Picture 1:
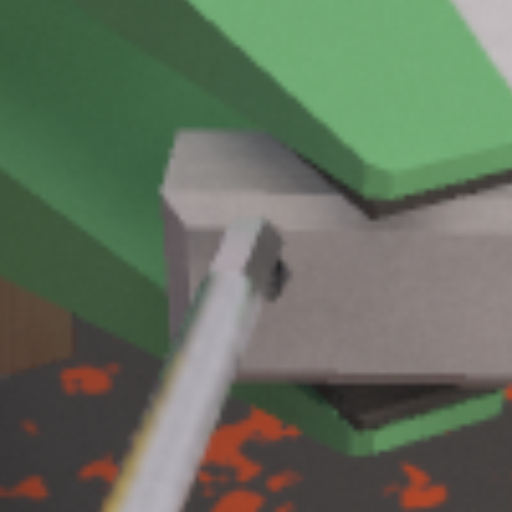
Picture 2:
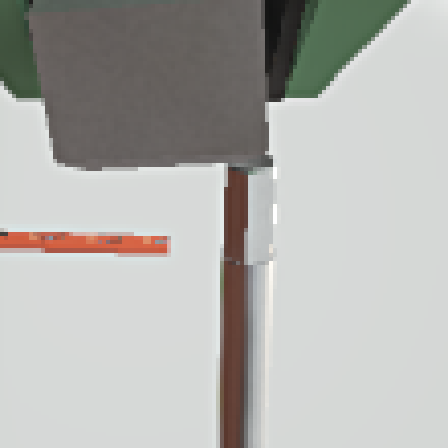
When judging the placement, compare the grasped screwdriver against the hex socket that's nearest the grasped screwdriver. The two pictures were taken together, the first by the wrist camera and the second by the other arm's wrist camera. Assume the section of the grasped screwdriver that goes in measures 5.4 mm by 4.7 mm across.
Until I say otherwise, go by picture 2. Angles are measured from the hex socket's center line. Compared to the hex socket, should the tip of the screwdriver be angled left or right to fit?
Left.
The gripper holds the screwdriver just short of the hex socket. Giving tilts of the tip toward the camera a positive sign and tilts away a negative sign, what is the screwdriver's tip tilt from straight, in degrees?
-6.9°
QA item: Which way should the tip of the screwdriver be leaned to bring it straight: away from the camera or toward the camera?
The tip should be leaned 6.9° toward the camera.
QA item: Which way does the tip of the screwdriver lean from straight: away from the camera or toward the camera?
The tip leans 6.9° away from the camera.
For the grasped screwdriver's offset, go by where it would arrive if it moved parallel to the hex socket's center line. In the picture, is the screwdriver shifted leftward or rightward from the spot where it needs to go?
It's shifted rightward.
